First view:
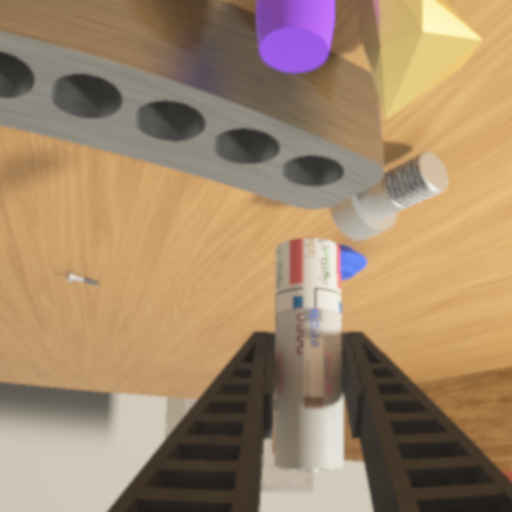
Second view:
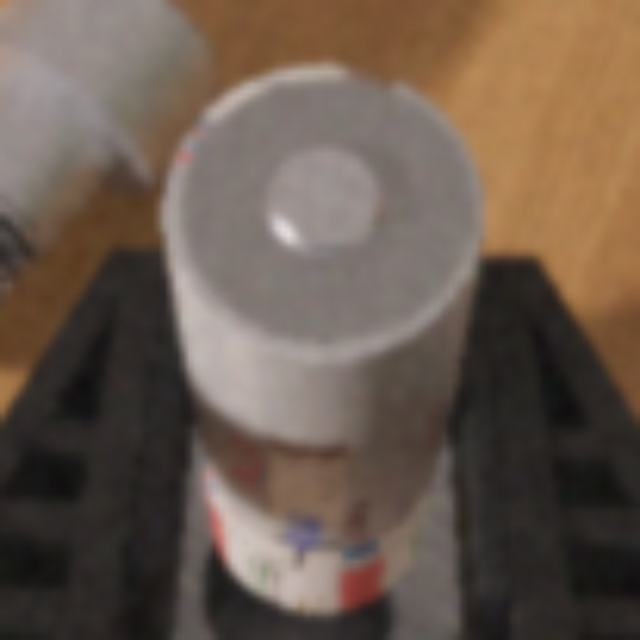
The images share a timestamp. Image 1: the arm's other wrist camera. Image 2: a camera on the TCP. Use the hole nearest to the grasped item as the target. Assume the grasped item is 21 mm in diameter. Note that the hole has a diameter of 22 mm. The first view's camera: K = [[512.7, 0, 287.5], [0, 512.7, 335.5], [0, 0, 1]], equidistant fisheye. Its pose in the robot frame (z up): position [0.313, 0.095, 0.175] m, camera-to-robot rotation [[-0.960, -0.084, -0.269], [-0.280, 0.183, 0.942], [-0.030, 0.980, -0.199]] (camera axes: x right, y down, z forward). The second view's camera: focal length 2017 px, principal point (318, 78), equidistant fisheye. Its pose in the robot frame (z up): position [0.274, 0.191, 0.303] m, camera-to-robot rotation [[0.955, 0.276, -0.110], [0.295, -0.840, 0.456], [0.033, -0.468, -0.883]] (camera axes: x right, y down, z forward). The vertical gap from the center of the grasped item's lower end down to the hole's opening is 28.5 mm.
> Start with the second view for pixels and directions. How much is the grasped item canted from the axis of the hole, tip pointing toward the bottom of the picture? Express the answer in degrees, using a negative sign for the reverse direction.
0
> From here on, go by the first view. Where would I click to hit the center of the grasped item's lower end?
(307, 249)
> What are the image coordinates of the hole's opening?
(312, 171)
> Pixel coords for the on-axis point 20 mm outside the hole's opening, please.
(311, 223)
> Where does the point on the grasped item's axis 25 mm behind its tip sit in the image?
(308, 323)
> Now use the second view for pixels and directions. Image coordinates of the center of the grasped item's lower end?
(320, 507)
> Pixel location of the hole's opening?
(300, 588)
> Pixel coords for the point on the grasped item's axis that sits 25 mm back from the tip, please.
(321, 425)
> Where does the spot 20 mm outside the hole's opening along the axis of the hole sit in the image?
(305, 542)
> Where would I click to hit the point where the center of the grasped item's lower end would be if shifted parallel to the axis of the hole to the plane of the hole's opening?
(311, 577)
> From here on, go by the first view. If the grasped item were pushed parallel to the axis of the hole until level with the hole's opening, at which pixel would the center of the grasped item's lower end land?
(308, 173)
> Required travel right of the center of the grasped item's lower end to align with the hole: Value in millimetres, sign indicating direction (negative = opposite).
1.2
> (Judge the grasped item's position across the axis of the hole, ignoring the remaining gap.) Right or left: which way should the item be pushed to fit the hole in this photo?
It should be pushed to the right.
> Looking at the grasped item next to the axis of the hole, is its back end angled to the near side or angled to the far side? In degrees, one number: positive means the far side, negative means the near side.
0
